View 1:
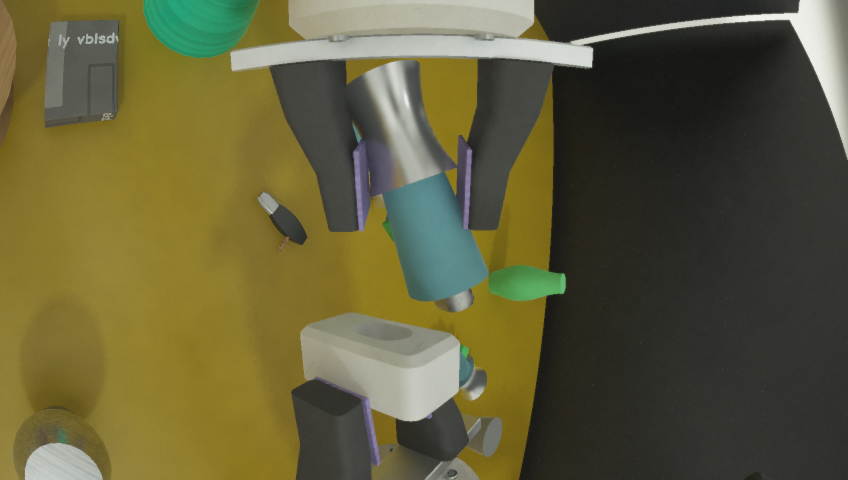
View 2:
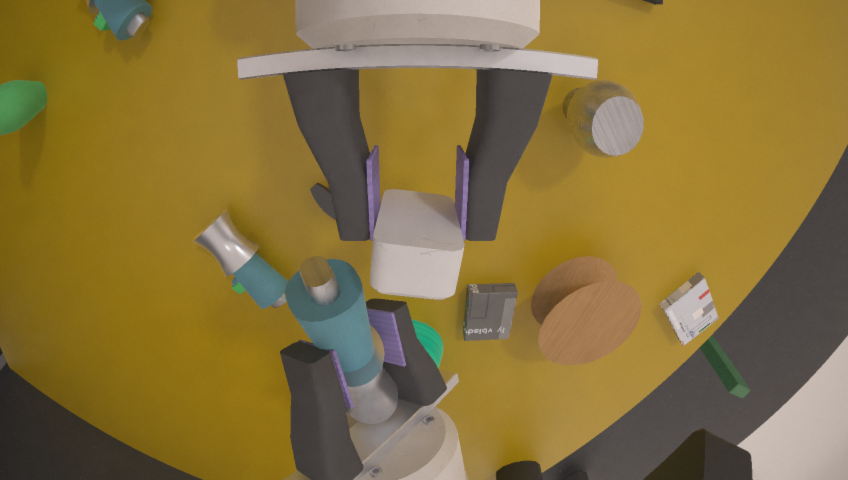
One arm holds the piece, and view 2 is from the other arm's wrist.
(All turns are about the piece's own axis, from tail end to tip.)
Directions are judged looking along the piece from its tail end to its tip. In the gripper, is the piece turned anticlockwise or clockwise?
anticlockwise
